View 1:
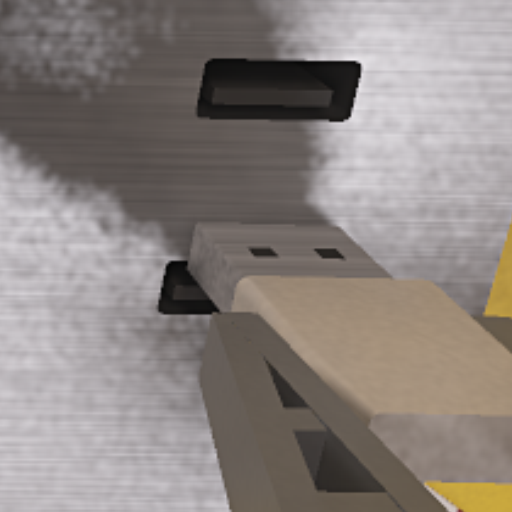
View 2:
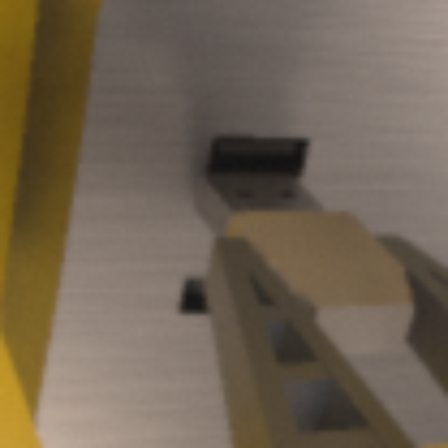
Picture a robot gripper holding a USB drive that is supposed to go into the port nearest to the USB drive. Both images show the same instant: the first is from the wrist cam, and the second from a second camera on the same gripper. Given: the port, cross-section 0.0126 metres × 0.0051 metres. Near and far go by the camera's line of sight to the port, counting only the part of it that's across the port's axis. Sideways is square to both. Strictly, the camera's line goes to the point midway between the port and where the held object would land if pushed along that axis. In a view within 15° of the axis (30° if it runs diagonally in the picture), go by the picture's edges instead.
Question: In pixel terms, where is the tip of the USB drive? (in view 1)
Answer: (261, 247)
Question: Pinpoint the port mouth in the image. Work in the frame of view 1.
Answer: (235, 288)
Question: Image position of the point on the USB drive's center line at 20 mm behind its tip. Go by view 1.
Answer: (374, 368)
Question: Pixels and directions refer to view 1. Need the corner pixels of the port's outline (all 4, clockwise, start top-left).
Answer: (166, 260), (315, 263), (303, 316), (156, 314)
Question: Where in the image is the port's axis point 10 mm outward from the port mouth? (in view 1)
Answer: (286, 346)
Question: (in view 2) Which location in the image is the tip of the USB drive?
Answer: (242, 190)
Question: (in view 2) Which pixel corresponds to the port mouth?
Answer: (258, 157)
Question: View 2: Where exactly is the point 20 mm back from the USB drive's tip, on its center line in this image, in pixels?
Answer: (316, 276)
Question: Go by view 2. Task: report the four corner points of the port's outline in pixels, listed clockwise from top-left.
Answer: (212, 135), (311, 137), (302, 178), (205, 178)
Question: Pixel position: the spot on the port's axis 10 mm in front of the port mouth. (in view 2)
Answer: (294, 196)
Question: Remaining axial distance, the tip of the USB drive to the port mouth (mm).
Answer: 0 mm
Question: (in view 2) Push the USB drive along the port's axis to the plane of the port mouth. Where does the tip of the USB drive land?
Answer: (241, 190)
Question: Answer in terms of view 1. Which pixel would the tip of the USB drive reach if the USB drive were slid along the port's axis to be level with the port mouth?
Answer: (260, 246)
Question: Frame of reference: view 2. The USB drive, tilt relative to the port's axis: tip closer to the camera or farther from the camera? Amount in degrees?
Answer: 0°
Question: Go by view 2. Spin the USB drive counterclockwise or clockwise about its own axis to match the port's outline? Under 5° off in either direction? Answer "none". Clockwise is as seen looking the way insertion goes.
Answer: none
